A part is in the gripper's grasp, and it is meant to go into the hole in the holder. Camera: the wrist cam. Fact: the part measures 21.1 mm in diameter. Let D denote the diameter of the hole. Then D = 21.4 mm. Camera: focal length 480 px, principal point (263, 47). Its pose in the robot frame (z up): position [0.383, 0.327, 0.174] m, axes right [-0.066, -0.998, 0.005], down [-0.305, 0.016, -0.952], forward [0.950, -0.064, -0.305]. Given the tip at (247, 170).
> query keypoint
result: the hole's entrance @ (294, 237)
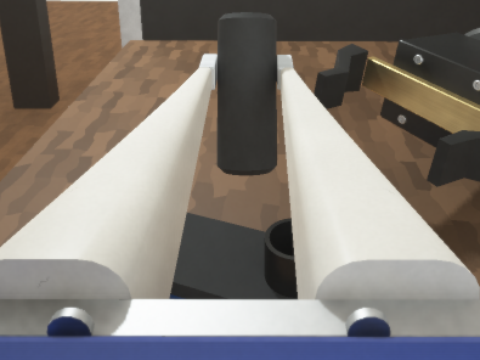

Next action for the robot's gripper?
Tilt the part's rear end 22° towards the camera, pivoting on its tip. Shift the part 18.6 mm right and 19.3 mm away from the camera. Then guide it straight in.

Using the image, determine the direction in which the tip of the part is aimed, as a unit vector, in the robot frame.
[-0.37, 0.02, -0.93]

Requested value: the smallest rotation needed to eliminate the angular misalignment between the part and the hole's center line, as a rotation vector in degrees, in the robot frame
[-1, -22, 0]

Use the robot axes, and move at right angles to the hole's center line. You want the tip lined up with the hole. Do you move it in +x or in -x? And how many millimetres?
+x, 17.5 mm

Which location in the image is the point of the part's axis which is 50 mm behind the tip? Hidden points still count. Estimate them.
(247, 29)

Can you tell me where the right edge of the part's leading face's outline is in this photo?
(271, 170)

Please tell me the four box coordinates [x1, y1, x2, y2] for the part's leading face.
[222, 166, 271, 175]

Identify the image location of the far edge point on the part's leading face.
(248, 166)

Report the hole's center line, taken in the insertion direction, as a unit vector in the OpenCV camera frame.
[0.00, 0.95, 0.30]

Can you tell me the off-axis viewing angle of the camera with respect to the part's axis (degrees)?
79°

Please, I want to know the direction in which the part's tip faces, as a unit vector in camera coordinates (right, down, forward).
[0.00, 1.00, -0.07]

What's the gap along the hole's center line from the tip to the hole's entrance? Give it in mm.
43.6 mm
